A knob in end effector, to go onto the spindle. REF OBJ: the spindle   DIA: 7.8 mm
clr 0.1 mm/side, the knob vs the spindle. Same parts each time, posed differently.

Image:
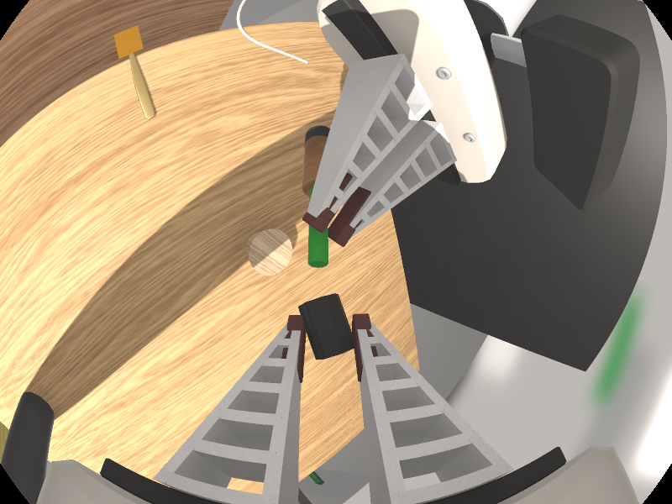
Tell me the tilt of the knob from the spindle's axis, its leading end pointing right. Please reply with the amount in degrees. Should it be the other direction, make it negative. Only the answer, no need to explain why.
-18.0
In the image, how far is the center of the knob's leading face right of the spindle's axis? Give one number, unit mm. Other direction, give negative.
-0.1
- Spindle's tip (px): (318, 264)
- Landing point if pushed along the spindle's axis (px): (318, 265)
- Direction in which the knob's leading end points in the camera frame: [-0.33, -0.91, 0.26]

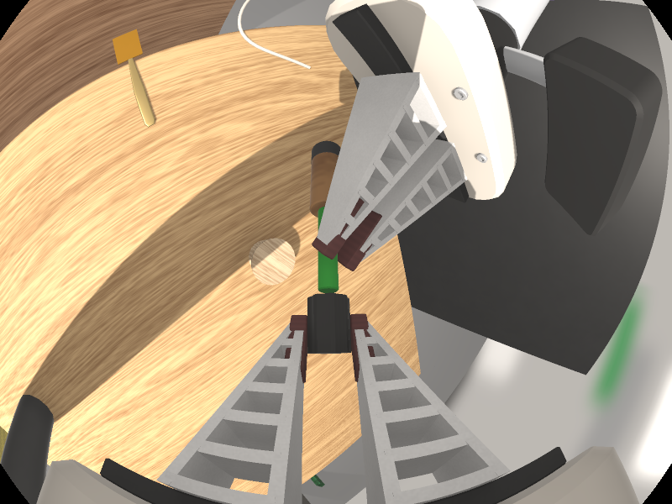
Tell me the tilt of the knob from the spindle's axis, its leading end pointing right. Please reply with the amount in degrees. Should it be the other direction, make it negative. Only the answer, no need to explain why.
0.0
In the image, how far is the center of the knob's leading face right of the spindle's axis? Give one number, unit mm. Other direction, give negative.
0.0
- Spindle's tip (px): (328, 290)
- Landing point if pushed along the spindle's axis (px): (328, 290)
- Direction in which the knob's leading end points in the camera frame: [-0.03, -0.91, 0.42]

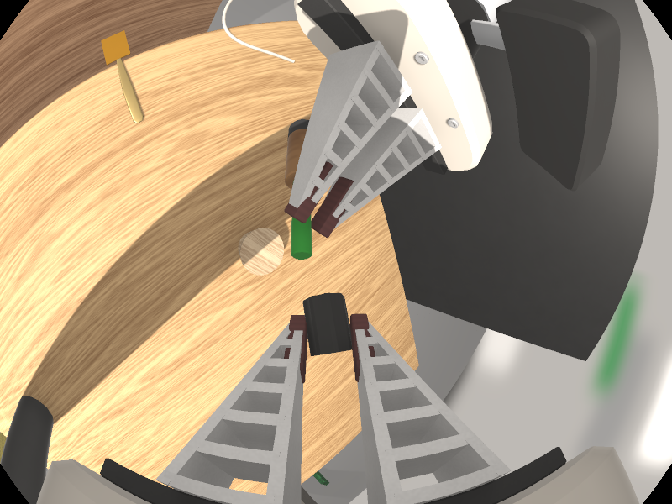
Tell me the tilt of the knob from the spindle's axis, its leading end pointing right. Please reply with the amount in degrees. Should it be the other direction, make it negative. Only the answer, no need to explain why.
-5.7
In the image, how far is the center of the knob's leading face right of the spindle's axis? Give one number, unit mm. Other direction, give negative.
7.5
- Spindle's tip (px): (301, 255)
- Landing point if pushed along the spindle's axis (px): (321, 260)
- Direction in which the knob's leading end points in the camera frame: [-0.17, -0.90, 0.40]

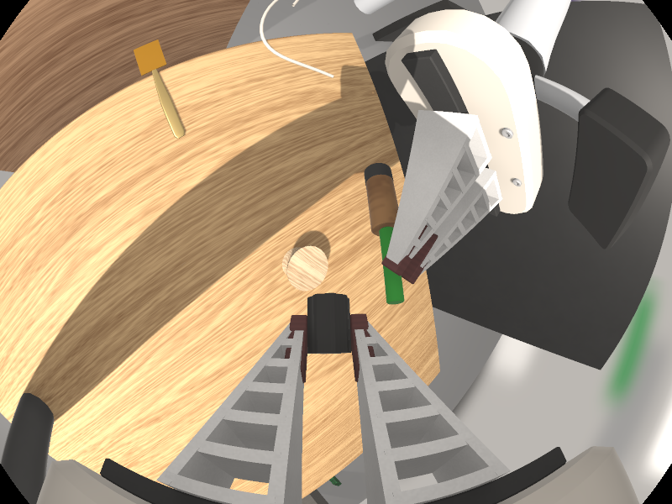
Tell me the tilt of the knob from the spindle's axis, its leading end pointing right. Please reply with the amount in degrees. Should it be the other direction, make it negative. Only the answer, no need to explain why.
0.0
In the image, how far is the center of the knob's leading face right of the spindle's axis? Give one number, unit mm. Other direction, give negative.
-26.3
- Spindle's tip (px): (395, 302)
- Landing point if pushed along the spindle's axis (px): (328, 297)
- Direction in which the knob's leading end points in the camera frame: [-0.03, -0.91, 0.42]

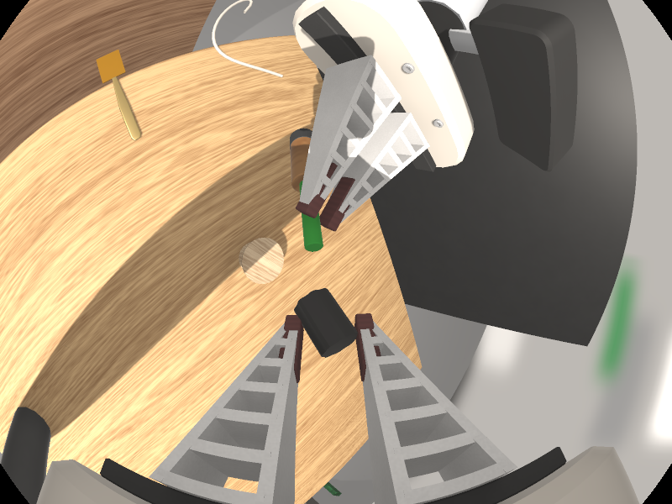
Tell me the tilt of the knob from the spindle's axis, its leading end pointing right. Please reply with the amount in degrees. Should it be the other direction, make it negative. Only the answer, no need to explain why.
-23.2
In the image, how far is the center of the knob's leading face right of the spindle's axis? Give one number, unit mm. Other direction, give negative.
-3.1
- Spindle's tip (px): (314, 247)
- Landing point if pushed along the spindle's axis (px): (306, 249)
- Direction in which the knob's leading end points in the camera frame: [-0.53, -0.68, 0.52]

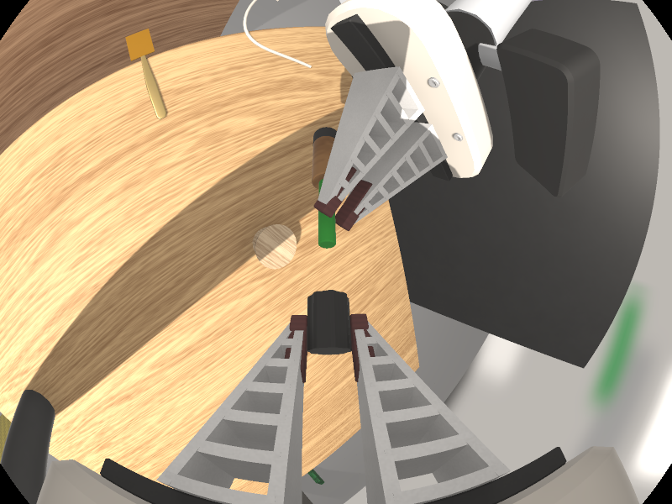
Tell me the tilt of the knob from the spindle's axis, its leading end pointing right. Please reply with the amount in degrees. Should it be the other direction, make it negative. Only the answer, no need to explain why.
-0.1
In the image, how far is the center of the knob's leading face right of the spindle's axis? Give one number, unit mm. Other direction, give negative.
0.1
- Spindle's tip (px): (327, 245)
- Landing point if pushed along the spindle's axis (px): (327, 237)
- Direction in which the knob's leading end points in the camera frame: [-0.03, -0.84, 0.55]

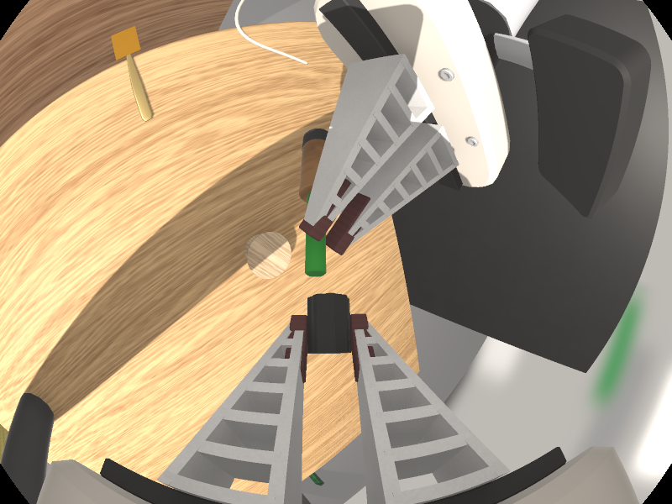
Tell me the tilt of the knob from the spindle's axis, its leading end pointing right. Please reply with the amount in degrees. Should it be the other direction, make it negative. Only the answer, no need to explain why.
0.0
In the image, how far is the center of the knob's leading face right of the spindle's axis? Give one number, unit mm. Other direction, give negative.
4.6
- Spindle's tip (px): (315, 273)
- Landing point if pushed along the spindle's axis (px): (328, 277)
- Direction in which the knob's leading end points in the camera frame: [-0.03, -0.91, 0.42]

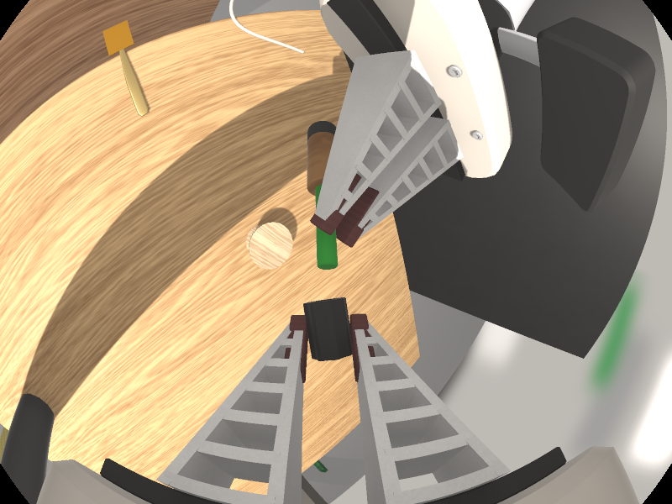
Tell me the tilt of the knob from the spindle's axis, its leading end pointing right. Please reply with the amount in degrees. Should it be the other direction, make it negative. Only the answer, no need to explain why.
-6.0
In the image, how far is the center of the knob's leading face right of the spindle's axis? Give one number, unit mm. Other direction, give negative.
-1.7
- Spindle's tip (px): (327, 266)
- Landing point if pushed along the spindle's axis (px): (323, 267)
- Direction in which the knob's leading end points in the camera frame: [-0.15, -0.98, 0.14]
